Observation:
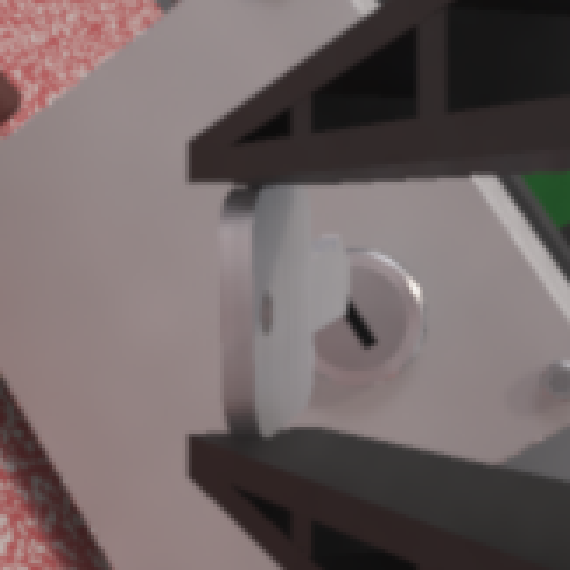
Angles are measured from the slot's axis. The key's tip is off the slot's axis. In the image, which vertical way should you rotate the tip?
Down
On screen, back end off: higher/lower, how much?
Lower, 2°
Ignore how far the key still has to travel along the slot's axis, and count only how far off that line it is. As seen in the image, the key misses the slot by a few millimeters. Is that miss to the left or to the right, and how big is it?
To the right, 6.5 mm
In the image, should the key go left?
Yes
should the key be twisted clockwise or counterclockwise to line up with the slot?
counterclockwise
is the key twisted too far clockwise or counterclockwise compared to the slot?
clockwise
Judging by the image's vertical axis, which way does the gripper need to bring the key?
Down
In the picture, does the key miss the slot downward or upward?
It misses upward in the picture.
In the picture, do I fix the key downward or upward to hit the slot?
Fix it downward in the picture.
